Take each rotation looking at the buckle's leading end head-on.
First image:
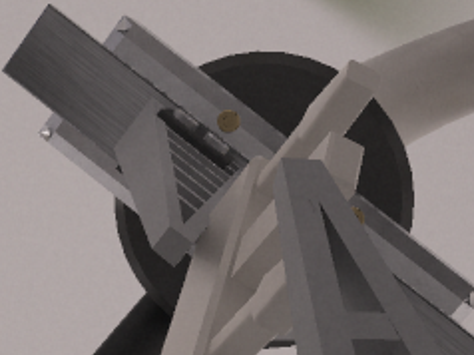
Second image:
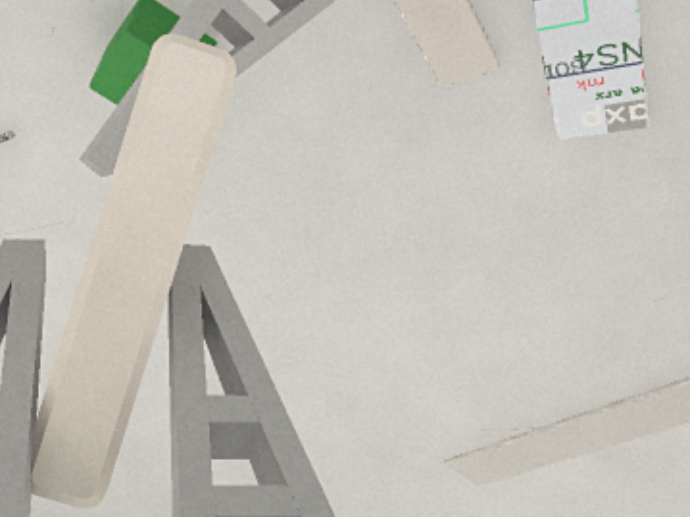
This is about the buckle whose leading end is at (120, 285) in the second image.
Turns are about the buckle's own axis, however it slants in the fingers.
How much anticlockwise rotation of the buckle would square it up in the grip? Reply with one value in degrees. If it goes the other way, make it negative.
-16
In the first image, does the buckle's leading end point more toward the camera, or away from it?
toward
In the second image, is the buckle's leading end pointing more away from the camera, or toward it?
away
